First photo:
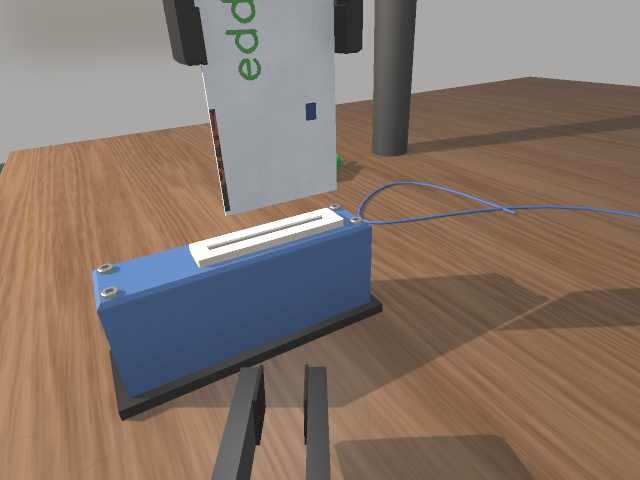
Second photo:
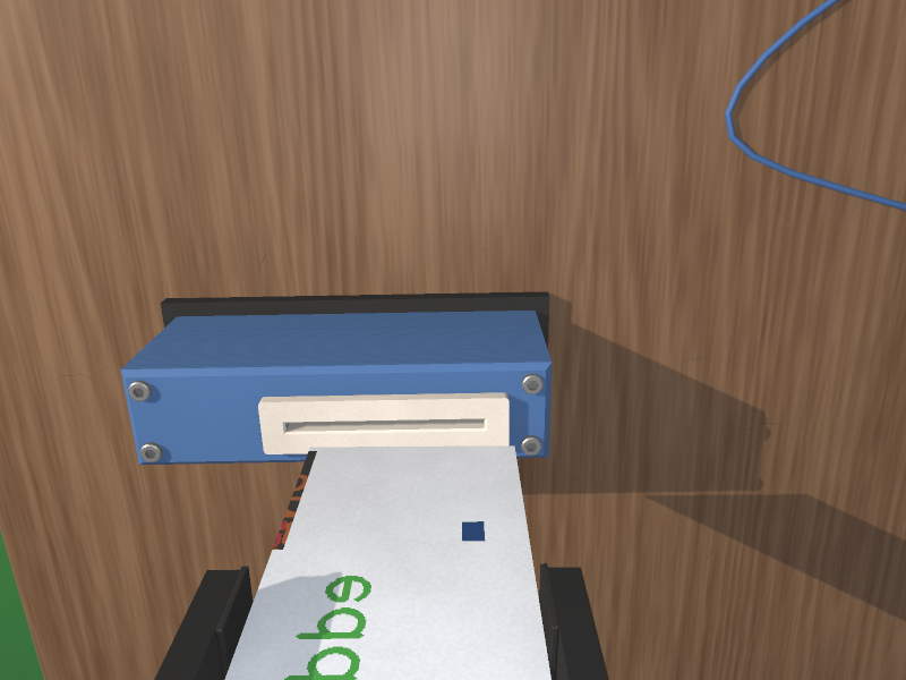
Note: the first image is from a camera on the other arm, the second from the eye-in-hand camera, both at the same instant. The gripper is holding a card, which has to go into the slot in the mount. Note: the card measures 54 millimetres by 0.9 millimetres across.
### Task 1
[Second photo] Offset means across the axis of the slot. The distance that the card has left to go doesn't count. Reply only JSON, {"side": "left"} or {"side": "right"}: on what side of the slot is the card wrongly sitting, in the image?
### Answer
{"side": "right"}
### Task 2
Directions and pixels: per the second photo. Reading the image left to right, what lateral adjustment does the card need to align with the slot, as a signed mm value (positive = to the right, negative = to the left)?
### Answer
-8.2 mm
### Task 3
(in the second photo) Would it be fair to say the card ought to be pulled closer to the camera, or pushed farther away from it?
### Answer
pushed
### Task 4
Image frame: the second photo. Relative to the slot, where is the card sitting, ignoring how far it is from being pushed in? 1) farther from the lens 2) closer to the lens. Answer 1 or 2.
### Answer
2
